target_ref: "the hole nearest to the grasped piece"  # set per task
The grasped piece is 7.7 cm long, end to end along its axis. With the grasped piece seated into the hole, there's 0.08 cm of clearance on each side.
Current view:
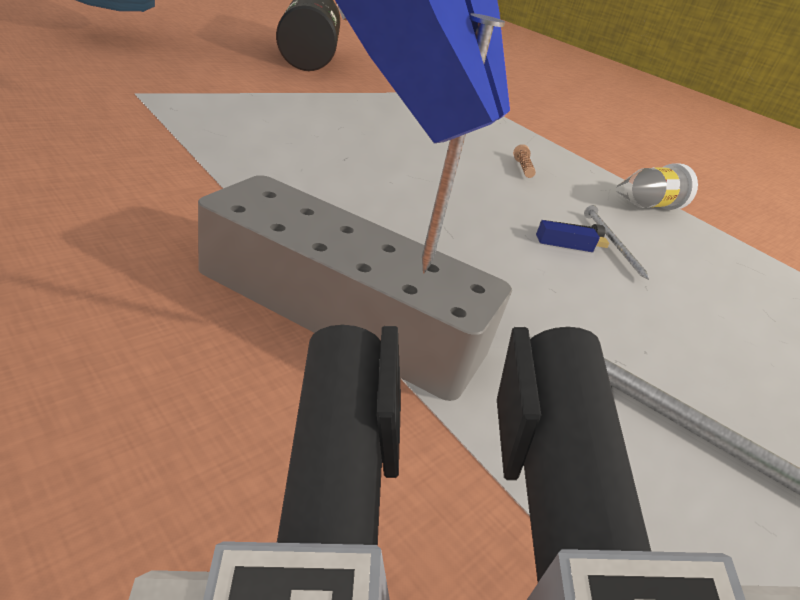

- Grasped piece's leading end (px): (423, 273)
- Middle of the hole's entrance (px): (409, 289)
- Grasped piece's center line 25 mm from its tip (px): (440, 205)
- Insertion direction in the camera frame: [-0.20, 0.80, 0.57]
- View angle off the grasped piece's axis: 59°
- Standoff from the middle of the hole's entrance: 10 mm
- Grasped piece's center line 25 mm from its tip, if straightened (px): (442, 205)
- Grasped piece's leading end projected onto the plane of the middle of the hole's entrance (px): (417, 297)
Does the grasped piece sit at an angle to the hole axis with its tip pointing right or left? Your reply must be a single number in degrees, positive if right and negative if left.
1
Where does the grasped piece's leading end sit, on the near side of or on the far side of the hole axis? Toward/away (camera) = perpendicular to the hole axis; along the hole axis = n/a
Near side
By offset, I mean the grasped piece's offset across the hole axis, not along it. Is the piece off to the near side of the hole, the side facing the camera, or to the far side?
near
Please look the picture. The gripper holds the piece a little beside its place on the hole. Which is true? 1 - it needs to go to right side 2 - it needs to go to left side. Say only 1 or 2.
2
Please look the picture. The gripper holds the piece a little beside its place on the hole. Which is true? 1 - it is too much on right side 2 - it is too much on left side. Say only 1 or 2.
1
